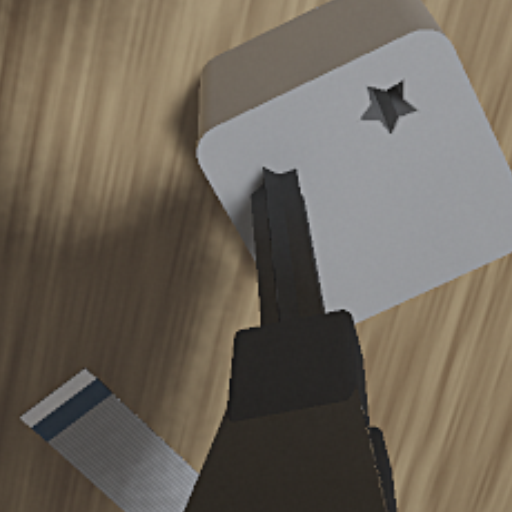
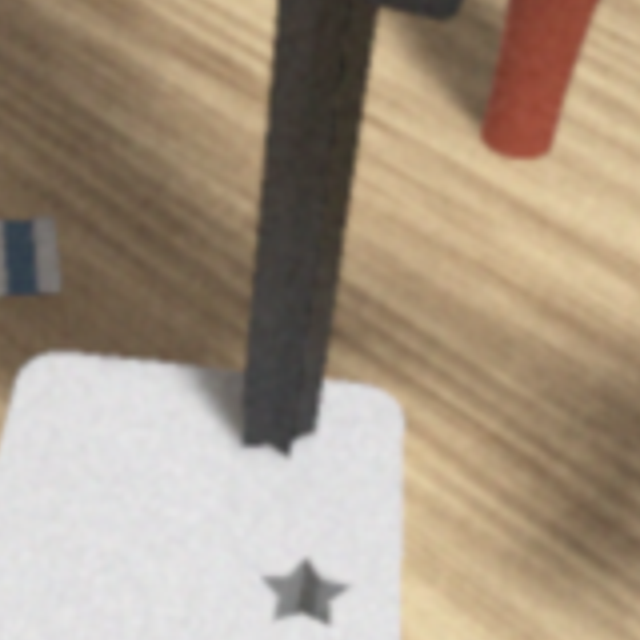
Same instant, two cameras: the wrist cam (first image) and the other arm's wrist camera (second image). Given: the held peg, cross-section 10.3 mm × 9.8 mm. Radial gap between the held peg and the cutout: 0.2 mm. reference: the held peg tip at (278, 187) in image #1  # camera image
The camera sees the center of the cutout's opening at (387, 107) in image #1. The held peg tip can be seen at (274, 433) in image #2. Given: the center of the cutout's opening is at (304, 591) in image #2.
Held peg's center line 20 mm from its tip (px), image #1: (285, 240)
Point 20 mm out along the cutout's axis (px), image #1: (406, 151)
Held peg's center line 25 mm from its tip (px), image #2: (292, 278)
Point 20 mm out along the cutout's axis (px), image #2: (324, 475)
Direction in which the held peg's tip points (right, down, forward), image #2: [-0.04, 0.60, 0.80]
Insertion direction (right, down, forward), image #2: [-0.05, 0.60, 0.80]
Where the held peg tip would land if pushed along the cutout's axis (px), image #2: (274, 434)
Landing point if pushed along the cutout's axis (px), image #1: (277, 187)
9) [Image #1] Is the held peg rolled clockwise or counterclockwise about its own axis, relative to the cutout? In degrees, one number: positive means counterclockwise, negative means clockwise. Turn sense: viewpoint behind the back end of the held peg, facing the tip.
-12.4
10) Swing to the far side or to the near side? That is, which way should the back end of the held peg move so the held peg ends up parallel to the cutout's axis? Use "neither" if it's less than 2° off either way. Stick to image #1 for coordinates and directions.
neither
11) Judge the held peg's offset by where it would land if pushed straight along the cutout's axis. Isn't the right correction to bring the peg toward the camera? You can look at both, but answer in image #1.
Yes
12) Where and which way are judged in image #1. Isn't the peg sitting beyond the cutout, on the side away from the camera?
Yes
